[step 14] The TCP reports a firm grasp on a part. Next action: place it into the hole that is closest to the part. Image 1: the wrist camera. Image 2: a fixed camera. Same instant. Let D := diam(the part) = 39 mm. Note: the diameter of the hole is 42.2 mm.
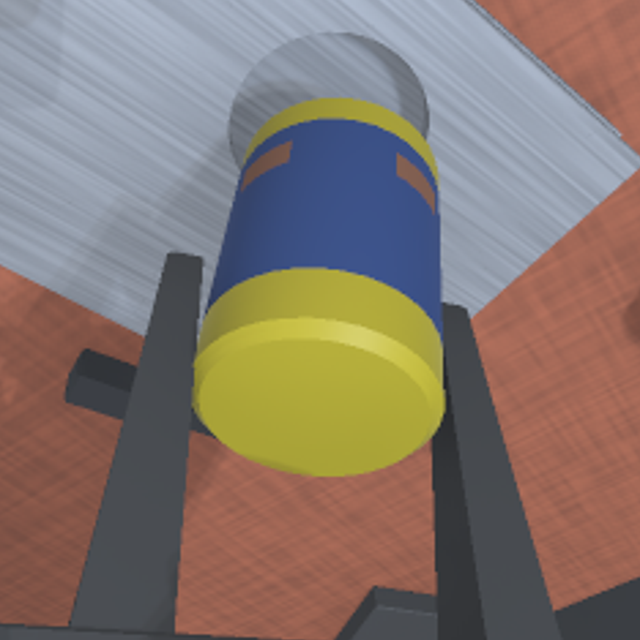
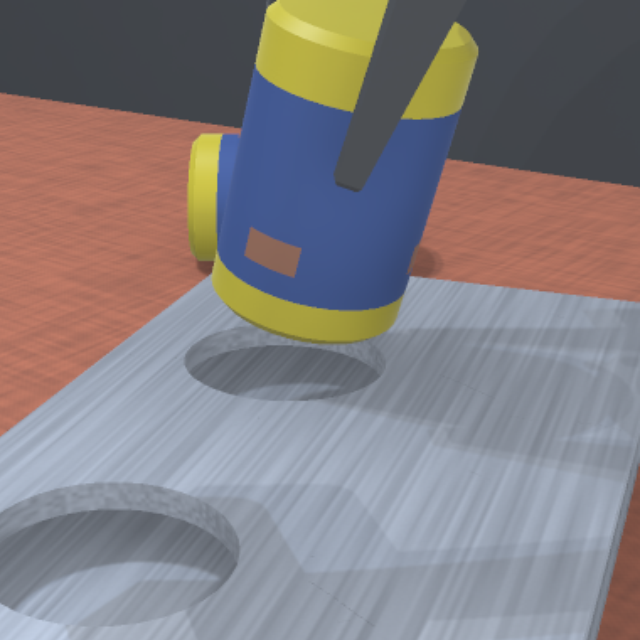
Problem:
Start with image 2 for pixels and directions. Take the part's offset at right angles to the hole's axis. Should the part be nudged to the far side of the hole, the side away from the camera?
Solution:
No

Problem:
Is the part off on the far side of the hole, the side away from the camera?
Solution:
Yes

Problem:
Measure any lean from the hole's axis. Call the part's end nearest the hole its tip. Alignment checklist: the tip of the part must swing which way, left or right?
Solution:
right

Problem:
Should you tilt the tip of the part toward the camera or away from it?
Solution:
toward

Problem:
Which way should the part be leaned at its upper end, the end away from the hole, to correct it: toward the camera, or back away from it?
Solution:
Back away from it

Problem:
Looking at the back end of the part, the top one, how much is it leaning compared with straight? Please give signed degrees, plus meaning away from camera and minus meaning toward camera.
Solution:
-6°

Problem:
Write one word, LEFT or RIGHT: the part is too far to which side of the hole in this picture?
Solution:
RIGHT

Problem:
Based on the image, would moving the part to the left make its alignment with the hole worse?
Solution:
No
